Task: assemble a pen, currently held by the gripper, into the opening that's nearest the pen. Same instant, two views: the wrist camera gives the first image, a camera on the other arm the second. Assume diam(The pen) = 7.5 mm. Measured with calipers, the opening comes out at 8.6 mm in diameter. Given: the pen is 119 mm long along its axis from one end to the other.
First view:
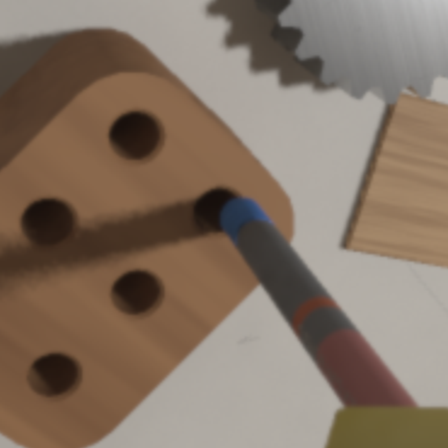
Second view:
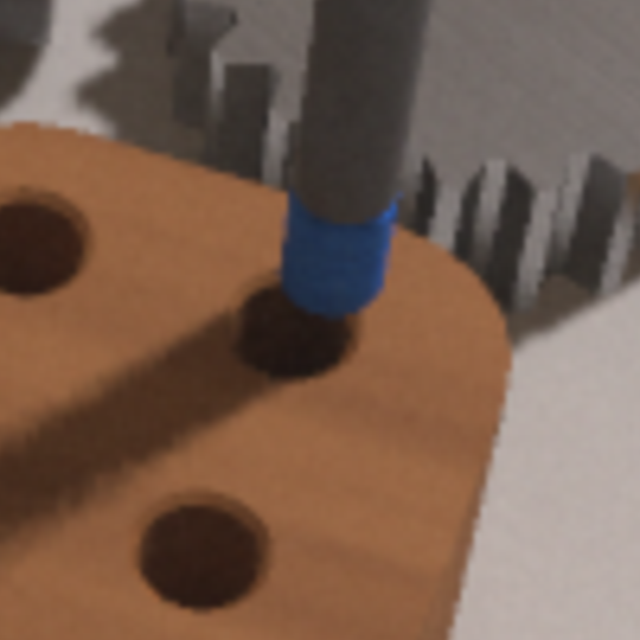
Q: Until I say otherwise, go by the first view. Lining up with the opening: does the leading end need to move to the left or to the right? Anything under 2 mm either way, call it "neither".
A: Left
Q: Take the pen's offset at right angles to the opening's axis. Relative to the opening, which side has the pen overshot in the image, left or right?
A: Right
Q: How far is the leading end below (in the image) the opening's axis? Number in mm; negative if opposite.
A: 0
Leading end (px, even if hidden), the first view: (239,215)
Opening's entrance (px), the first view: (218,212)
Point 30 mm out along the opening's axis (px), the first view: (265,279)
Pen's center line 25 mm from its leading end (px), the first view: (280,270)
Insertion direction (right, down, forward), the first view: [-0.39, -0.35, 0.86]
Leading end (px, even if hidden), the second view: (330,281)
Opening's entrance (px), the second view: (292,324)
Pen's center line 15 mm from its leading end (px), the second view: (350,152)
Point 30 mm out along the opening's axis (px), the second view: (329,59)
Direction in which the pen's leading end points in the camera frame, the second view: [0.00, 0.52, 0.85]
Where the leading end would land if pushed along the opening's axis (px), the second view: (326,306)
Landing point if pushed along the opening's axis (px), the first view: (235,209)
